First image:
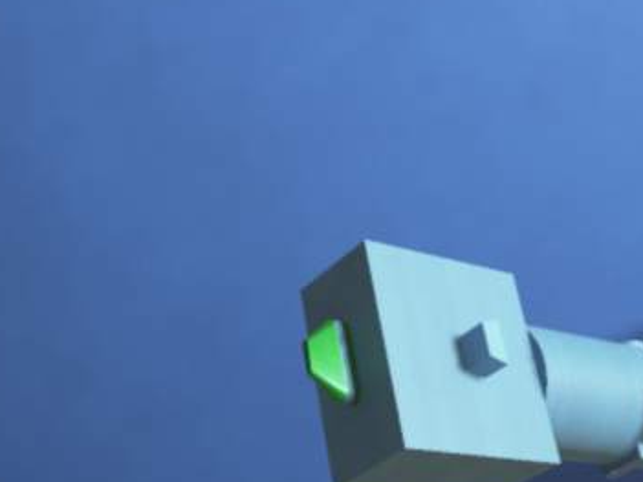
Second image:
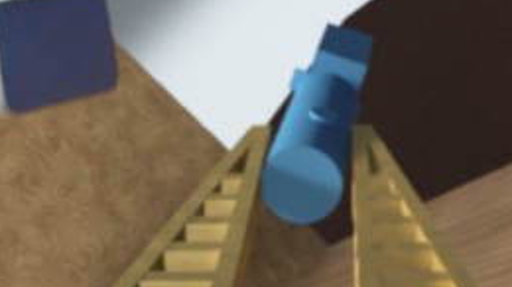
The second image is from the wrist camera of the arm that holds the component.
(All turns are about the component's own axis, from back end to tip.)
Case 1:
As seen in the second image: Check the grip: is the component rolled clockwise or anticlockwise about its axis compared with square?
Clockwise

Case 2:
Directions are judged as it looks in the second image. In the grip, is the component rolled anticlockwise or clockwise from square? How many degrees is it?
18 degrees clockwise
